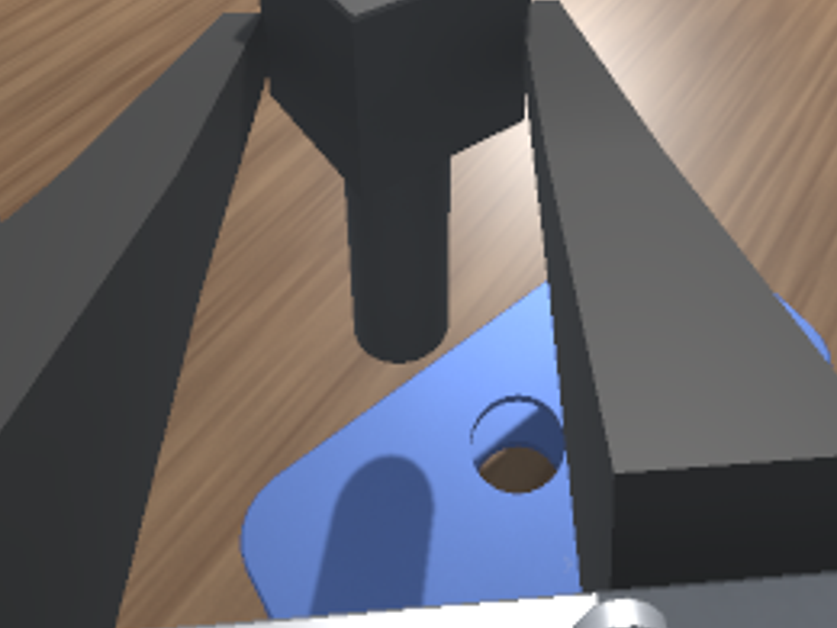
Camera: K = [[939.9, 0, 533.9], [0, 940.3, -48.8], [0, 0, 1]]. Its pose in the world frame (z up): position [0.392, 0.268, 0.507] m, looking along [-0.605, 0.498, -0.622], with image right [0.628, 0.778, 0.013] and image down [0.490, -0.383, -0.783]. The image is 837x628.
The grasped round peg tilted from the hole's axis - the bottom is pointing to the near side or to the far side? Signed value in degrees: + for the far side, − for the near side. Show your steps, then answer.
If it were straight, the grasped round peg would be seen about 30° from end-on
It's seen about 39° from end-on
Its upper end leans 39 - 30 = 9° to the far side, so its bottom points to the near side
Answer: -9
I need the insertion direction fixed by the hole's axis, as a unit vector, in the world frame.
[0.00, 0.00, -1.00]
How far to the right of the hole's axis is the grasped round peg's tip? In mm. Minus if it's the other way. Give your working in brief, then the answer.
Bottom at [402, 330], hole at [517, 442]
Gap along the axis ≈ 17.4 mm
Pushed straight in, it lands at [409, 382]
Its miss has a component of 103.9 px left
Scale that way ≈ 5.77 px/mm
Offset = 103.9 / 5.77 = 18.0 mm
Answer: -18.0
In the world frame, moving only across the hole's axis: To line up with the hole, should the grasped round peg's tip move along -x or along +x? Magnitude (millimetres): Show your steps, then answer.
Move right ≈ 18.0 mm, along [0.52, 0.85, 0.00]
Move to the far side ≈ -12.8 mm, along [-0.85, 0.52, 0.00]
x: 18.0 × 0.52 + -12.8 × -0.85 = 20.2 mm
Answer: +x, 20.2 mm
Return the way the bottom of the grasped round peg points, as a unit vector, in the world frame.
[0.10, -0.13, -0.99]
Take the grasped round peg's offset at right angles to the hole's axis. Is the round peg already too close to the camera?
No
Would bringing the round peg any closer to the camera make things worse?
No
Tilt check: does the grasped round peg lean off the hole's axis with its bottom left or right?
Left
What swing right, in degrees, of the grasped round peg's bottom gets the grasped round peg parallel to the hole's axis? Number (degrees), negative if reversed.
3
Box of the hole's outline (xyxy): [469, 395, 565, 493]
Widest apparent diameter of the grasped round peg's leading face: 71 px
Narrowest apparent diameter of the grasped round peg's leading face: 58 px
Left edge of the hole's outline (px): [469, 448]
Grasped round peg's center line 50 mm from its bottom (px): [395, 92]
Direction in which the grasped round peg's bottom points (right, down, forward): [-0.05, 0.87, 0.49]
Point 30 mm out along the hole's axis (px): [518, 351]
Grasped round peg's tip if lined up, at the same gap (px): [517, 392]
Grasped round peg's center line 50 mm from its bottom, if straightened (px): [374, 131]
